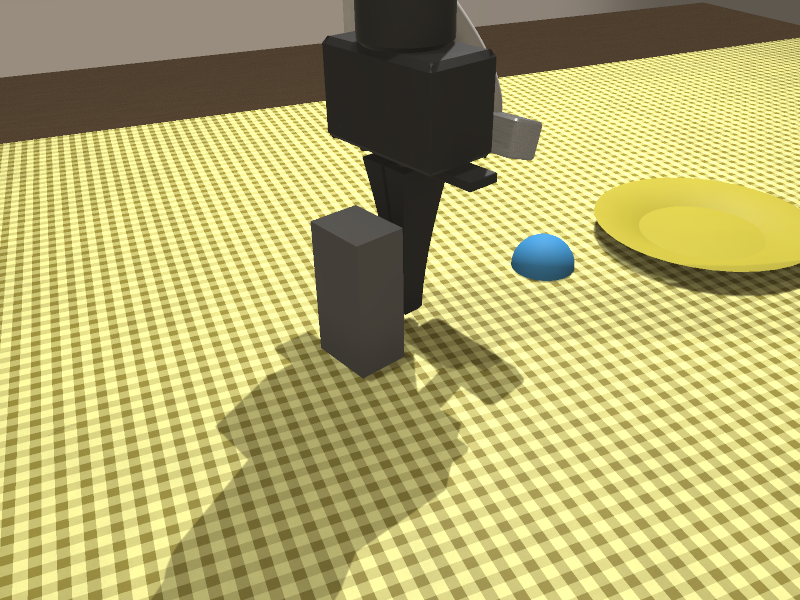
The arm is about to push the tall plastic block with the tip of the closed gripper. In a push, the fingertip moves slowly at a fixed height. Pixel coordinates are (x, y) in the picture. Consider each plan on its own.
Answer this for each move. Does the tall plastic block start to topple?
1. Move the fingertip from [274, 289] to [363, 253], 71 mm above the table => Yes.
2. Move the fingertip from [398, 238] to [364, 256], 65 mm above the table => Yes.
